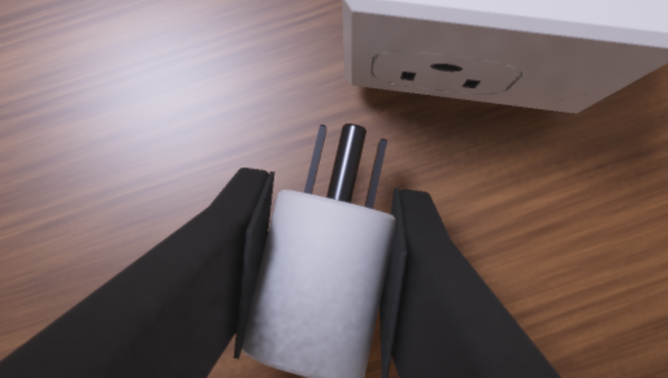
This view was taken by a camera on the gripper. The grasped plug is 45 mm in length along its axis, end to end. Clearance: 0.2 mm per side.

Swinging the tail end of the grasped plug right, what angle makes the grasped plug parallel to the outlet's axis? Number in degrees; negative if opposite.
5
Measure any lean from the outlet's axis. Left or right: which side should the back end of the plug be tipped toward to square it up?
Right
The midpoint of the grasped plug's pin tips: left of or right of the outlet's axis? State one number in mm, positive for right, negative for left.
-16.0
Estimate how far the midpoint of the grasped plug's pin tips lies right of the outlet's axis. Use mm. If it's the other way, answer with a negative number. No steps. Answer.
-16.0
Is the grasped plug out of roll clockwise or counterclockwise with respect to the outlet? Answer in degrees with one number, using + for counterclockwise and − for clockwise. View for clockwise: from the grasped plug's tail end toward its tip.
-2
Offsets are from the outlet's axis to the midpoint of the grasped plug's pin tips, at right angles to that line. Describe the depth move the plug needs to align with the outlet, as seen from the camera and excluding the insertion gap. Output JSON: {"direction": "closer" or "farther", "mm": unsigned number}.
{"direction": "closer", "mm": 6.1}
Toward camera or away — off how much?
6.1 mm away from the camera.
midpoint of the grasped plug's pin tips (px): x=354, y=130
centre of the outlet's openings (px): x=442, y=74
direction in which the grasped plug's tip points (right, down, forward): [0.23, -0.95, 0.21]
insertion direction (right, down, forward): [0.14, -0.97, 0.22]
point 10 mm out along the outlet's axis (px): x=437, y=125
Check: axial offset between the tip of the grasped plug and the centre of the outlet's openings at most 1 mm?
no
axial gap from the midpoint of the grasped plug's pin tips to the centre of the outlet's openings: 12.1 mm
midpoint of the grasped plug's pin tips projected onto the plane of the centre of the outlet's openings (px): x=361, y=72
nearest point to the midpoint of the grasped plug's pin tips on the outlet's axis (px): x=436, y=135
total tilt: 5 deg
